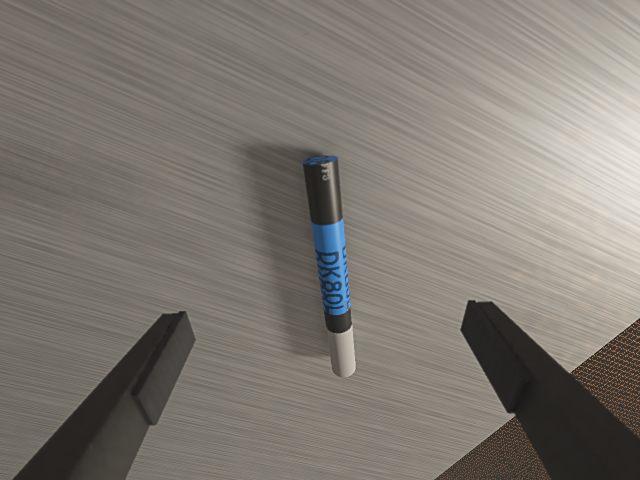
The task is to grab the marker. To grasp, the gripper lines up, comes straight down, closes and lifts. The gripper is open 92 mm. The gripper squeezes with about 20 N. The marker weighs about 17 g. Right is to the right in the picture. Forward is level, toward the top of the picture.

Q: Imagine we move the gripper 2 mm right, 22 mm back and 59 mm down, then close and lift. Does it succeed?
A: Yes

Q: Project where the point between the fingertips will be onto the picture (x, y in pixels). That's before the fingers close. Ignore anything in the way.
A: (327, 271)
